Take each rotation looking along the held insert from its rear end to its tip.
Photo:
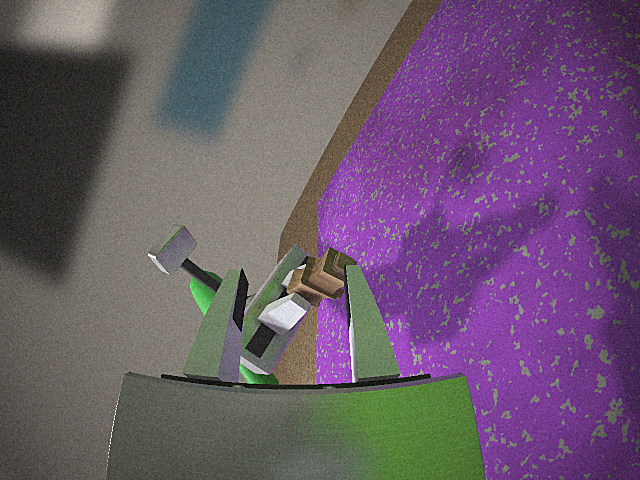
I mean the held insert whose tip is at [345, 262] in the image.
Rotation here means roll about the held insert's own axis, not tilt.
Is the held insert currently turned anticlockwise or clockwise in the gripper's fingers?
clockwise
